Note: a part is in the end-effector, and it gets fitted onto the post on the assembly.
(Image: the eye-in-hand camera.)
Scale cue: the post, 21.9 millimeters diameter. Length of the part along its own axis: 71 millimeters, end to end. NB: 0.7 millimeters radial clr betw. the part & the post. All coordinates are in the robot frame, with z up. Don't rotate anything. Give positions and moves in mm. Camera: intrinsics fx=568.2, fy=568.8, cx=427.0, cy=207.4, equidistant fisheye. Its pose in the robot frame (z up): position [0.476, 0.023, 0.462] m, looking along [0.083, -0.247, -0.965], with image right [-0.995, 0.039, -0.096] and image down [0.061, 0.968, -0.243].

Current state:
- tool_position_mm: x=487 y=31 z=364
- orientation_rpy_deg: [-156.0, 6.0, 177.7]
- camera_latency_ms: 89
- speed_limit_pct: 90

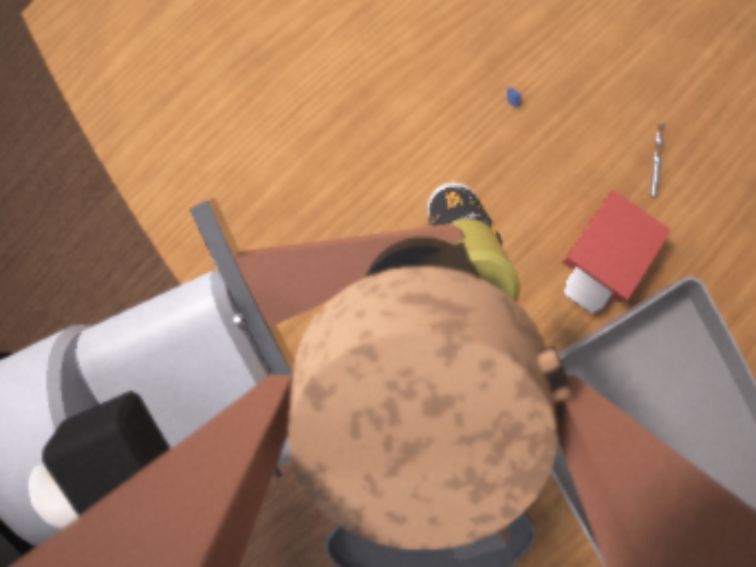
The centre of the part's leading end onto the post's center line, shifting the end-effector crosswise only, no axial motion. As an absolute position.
x=472 y=32 z=362
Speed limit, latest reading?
90%
